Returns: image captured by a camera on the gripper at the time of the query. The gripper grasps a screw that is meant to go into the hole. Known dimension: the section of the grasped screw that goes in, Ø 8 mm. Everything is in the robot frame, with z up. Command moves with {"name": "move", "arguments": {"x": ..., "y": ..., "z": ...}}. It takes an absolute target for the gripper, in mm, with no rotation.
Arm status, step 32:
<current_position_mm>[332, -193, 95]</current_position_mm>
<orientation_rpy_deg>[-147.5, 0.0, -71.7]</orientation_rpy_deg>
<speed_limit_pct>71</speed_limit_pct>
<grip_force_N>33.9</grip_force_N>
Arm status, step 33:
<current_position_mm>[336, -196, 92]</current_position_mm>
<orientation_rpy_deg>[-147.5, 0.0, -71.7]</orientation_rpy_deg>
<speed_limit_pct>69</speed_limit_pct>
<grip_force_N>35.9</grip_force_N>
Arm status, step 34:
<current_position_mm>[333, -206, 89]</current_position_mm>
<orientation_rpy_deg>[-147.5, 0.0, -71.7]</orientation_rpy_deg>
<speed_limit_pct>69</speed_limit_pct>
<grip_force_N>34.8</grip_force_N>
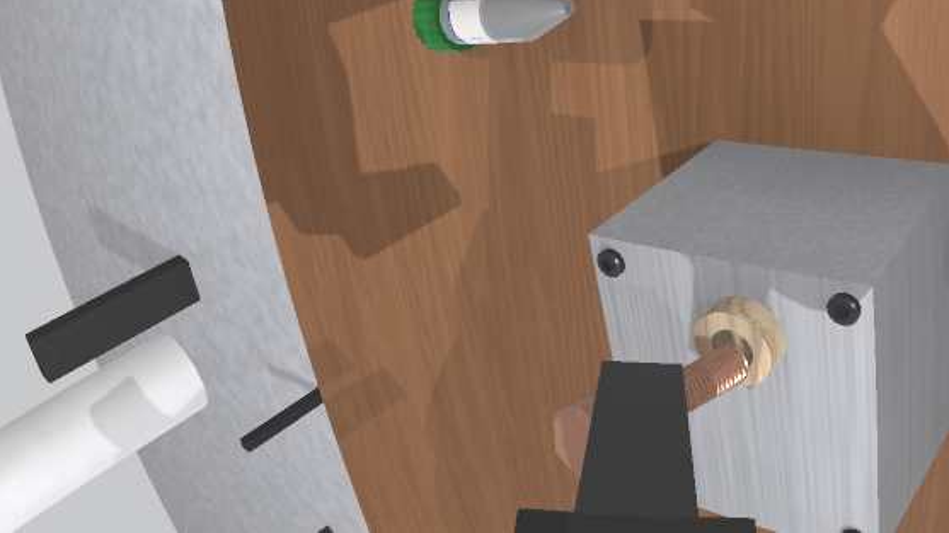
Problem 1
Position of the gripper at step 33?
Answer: [336, -196, 92]
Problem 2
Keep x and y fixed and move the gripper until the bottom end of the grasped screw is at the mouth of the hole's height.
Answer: {"name": "move", "arguments": {"x": 333, "y": -206, "z": 86}}
